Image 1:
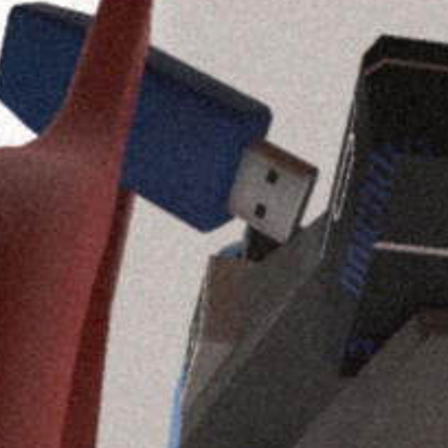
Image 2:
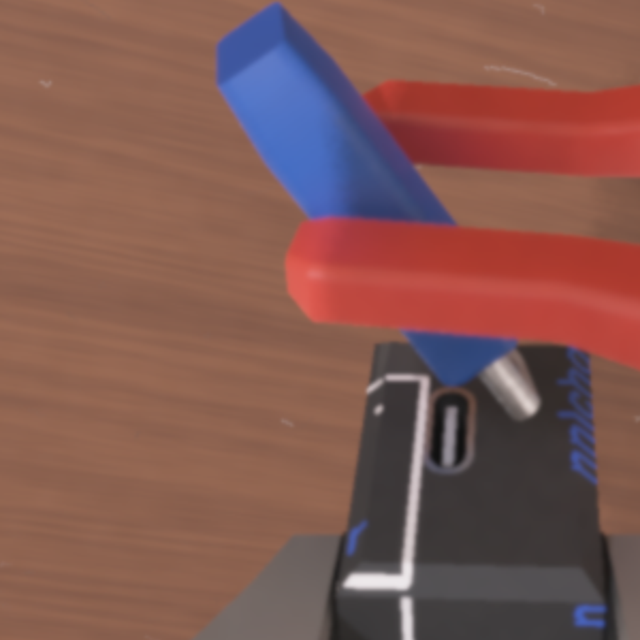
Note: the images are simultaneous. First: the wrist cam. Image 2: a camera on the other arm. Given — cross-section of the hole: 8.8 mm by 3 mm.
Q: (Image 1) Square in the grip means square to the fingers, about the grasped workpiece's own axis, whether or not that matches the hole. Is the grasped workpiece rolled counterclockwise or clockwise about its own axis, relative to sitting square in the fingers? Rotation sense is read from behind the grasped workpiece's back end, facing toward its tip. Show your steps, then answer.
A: Across its tip, its midline runs from [289, 244] to [317, 168]
Square in the fingers, that would run from [296, 238] to [309, 174]
So it's rolled about 20° counterclockwise
Final answer: Counterclockwise
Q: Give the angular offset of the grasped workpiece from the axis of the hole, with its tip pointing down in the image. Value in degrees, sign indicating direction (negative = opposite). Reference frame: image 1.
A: 21
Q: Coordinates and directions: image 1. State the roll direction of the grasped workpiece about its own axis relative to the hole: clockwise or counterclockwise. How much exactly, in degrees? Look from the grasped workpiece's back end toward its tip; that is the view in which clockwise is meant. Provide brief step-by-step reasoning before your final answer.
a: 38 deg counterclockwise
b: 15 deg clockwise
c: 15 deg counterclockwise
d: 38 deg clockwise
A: Across its tip, its midline runs from [289, 244] to [317, 168]
Matched to the hole, that would run from [294, 239] to [311, 173]
So it's rolled about 15° counterclockwise
Final answer: c
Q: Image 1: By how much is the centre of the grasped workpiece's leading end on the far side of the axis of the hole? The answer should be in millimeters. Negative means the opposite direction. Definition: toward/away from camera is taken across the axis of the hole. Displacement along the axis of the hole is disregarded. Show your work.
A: Image 1: tip at [303, 207], hole at [344, 177]
Image 2: tip at [519, 389], hole at [449, 429]
Let g be the gap along the axis, d the offset away from image 1's camera, and s the offset downward in image 1
s ≈ 3.2 mm
In image 1 it looks 3.4 mm out along the axis: 0.99 g + 0.15 d = 3.4
In image 2 it looks 5.5 mm across the axis (right is positive): -0.82 d + 0.58 s = 5.5
Solving: g = 4.1 mm, d = -4.4 mm
Final answer: -4.4
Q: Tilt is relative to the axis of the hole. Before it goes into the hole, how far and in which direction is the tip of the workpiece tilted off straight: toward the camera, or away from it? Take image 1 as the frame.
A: 25° toward the camera
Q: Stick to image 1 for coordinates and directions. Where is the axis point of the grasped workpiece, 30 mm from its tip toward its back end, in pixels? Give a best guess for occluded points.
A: [56, 70]
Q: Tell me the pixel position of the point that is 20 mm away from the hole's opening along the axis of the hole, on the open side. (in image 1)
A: [135, 152]
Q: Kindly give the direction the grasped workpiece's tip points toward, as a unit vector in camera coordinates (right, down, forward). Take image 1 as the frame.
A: [0.84, 0.44, -0.31]
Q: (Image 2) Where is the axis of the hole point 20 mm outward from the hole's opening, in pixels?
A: [446, 224]
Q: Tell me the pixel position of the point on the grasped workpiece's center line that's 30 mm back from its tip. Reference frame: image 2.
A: [294, 99]
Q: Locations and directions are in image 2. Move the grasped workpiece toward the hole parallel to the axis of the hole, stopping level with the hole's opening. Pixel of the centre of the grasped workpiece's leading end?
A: [518, 428]
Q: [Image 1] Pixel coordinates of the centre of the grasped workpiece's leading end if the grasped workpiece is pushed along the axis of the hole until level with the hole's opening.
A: [347, 212]
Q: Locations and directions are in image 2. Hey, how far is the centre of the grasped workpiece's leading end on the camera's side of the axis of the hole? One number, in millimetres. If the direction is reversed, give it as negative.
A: -0.1
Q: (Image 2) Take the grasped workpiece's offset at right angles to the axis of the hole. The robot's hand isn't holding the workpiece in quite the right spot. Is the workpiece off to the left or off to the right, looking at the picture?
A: It's off to the right.
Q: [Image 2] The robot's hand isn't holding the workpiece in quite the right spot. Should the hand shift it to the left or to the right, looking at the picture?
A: It should shift it to the left.
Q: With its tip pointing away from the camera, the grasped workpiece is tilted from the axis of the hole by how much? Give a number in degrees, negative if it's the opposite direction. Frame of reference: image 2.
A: -3
